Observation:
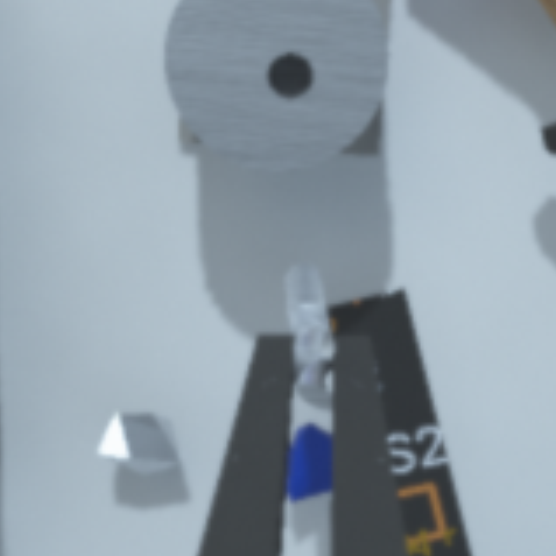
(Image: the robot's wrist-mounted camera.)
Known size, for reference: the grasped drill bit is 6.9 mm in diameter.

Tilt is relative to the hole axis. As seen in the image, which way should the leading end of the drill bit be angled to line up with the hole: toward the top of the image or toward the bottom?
bottom
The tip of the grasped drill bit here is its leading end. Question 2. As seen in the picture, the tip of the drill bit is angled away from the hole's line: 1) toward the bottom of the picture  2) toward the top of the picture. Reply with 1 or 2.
2
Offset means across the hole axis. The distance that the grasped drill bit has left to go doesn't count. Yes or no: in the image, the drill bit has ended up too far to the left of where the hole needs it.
No
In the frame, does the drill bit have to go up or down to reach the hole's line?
It has to go up in the frame.
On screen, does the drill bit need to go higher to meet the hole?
Yes
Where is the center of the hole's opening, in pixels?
[290, 76]
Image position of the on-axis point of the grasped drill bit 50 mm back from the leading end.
[312, 361]
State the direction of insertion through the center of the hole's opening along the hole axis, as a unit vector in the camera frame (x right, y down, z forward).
[0.00, -0.14, 0.99]
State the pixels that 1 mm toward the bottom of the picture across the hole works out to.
5.3
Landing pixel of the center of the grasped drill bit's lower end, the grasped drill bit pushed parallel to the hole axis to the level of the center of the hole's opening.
[303, 277]
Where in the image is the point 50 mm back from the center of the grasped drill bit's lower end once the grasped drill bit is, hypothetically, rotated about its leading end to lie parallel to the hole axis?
[295, 352]
